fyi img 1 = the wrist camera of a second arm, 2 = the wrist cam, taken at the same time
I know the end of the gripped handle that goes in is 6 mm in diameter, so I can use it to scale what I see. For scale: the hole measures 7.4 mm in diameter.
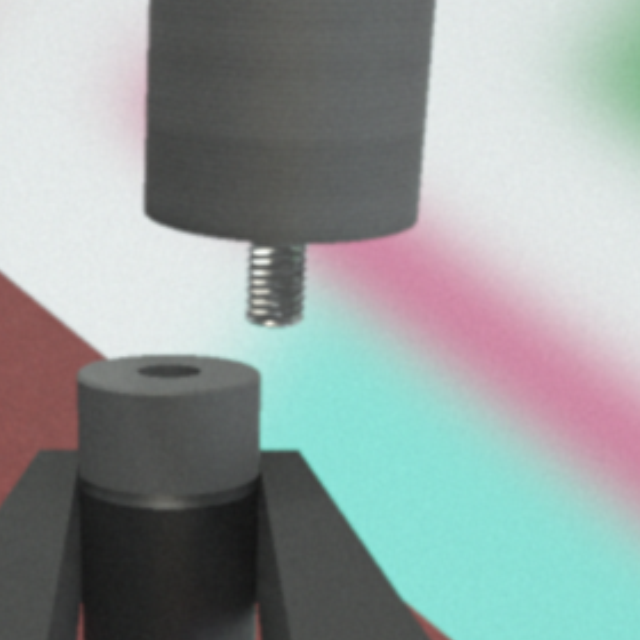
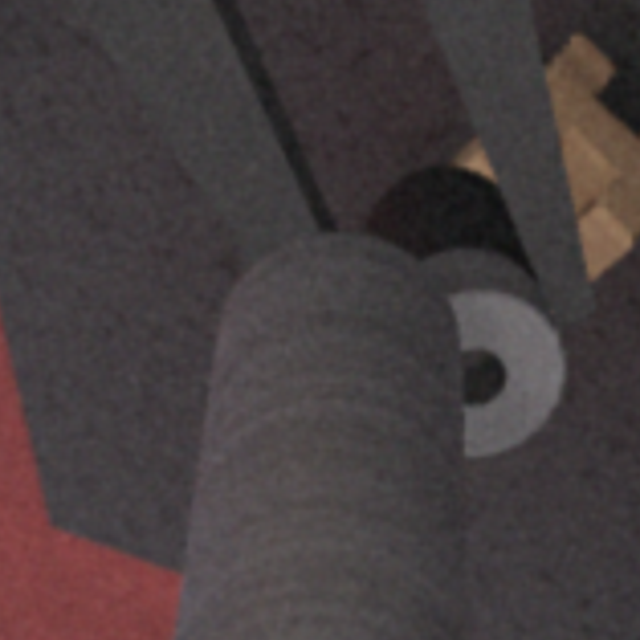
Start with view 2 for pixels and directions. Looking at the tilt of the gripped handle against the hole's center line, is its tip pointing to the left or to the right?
right

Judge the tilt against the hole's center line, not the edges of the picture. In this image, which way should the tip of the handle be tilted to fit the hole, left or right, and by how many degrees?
Left, 3 degrees

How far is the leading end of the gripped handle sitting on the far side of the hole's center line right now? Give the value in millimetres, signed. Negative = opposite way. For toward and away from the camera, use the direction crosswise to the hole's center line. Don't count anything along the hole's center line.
-13.9

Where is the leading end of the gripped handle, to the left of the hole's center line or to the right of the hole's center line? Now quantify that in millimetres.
13.7 mm left

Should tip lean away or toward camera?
toward

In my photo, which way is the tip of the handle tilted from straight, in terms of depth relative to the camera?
Away from the camera
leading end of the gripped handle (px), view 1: [273, 319]
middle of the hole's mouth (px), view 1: [169, 371]
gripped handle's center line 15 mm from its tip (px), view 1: [282, 160]
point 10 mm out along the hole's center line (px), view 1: [169, 281]
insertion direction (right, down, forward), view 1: [0.00, 0.95, 0.31]
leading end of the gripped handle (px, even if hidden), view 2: [339, 323]
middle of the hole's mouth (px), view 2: [475, 377]
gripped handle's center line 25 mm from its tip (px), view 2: [335, 399]
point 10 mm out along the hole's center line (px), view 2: [484, 416]
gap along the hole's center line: 8.6 mm
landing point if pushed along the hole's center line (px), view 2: [335, 291]
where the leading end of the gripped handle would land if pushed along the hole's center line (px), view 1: [271, 405]
